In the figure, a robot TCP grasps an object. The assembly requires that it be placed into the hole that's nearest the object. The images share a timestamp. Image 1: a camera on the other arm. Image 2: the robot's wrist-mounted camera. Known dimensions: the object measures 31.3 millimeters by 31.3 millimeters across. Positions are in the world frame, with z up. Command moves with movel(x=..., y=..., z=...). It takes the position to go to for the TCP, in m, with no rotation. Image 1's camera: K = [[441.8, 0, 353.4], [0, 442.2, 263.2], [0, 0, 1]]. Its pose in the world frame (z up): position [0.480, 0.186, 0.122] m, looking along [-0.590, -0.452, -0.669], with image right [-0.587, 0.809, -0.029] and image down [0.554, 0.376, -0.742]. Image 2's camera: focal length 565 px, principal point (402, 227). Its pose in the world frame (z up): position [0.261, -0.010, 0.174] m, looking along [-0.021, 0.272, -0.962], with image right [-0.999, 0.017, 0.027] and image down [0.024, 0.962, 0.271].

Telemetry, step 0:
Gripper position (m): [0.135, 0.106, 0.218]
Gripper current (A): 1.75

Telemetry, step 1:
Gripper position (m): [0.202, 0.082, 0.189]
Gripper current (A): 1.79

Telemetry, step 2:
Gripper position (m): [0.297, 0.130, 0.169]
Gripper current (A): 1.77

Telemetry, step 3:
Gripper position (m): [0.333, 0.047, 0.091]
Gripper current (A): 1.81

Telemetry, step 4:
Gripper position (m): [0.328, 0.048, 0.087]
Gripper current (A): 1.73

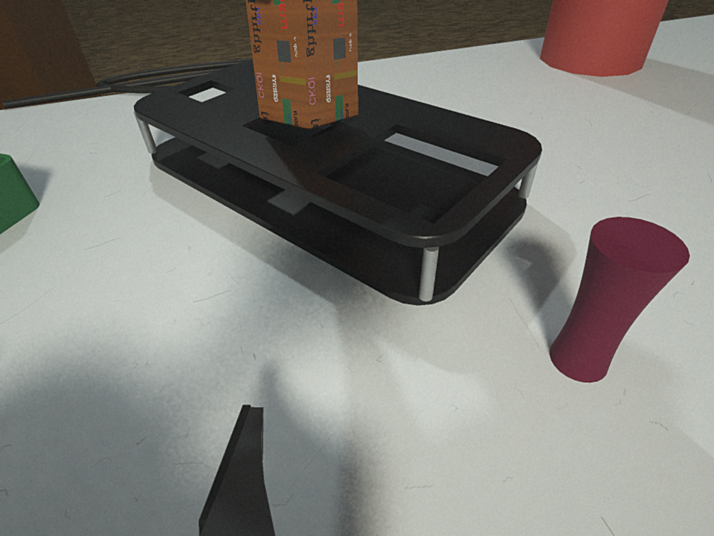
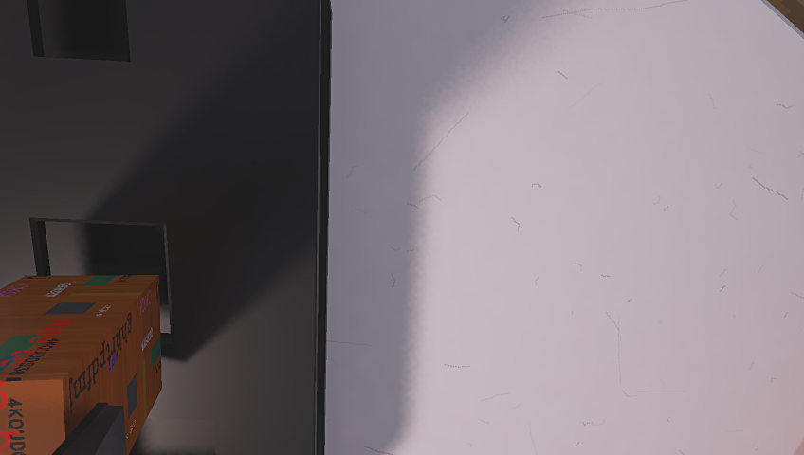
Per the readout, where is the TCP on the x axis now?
0.328 m
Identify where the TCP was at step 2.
[0.297, 0.130, 0.169]
